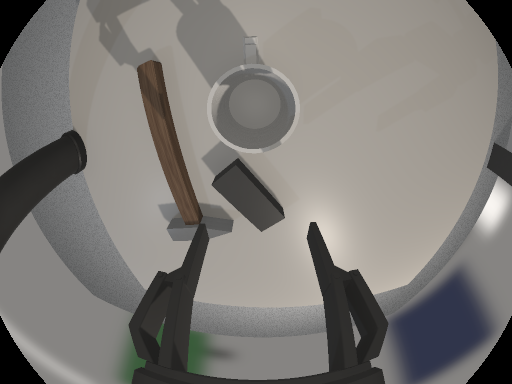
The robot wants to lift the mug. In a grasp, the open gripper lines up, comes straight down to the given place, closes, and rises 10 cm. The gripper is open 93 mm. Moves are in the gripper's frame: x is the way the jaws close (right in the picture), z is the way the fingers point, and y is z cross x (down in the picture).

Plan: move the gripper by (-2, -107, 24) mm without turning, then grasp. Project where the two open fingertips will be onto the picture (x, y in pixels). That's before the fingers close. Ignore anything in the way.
(194, 106) and (312, 103)

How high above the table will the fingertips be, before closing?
89 mm

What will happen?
It's held firmly, and lifts cleanly.

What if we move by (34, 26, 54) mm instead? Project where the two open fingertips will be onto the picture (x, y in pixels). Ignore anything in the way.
(248, 217) and (321, 215)

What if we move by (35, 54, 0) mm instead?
(248, 266) and (328, 261)
